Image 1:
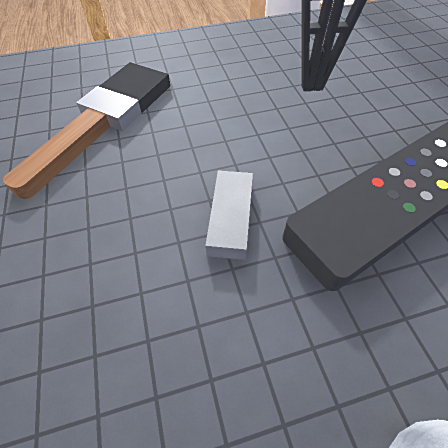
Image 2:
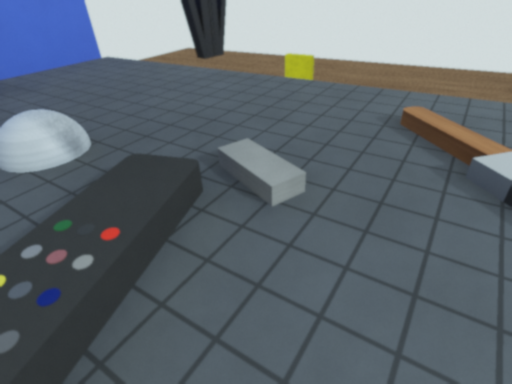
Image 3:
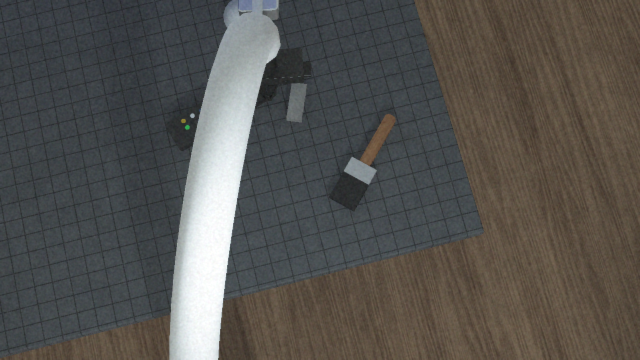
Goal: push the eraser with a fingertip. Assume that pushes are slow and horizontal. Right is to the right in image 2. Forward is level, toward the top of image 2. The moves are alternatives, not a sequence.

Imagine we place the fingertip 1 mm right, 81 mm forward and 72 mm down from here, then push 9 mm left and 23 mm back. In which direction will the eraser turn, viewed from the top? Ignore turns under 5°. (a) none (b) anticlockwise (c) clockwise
b

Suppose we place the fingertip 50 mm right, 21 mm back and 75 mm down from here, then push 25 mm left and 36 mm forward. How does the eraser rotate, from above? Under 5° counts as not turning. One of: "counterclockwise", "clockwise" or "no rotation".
no rotation

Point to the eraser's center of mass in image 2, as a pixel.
[258, 168]

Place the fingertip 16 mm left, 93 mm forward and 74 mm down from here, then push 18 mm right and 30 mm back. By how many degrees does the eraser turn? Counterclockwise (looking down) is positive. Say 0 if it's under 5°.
0

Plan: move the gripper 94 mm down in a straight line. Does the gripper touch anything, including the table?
Yes

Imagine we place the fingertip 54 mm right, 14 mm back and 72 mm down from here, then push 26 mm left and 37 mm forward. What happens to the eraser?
It slides along with almost no turn.
